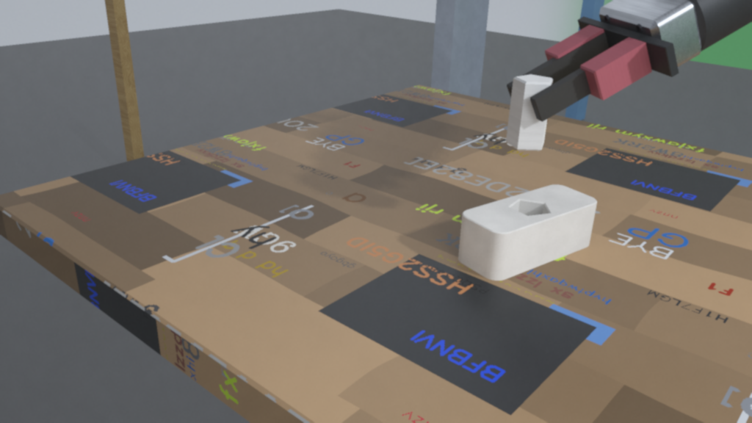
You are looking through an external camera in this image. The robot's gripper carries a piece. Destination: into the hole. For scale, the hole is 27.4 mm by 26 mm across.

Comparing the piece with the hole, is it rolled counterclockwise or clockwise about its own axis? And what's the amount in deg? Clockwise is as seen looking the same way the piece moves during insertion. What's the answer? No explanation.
clockwise, 18 degrees
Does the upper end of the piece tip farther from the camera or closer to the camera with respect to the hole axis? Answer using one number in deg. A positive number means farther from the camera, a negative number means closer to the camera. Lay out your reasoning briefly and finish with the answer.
If it were straight, the piece would be seen about 72° from end-on
It's seen about 72° from end-on
Its upper end leans 72 - 72 = 0°
So: 0
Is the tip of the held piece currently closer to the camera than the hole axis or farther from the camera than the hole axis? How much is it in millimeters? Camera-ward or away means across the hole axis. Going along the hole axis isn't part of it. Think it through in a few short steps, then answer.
Tip at x=525, y=145, hole at x=530, y=207
Gap along the axis ≈ 41.3 mm
Pushed straight in, it lands at x=518, y=200
Its miss has a component of 4.9 px farther from the camera
Scale that way ≈ 0.55 px/mm
Offset = 4.9 / 0.55 = 8.9 mm
So: farther, 8.9 mm
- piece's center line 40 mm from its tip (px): x=533, y=88
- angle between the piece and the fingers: 62 degrees
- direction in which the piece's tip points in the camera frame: [-0.03, 0.91, 0.41]
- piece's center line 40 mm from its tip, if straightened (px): x=533, y=88
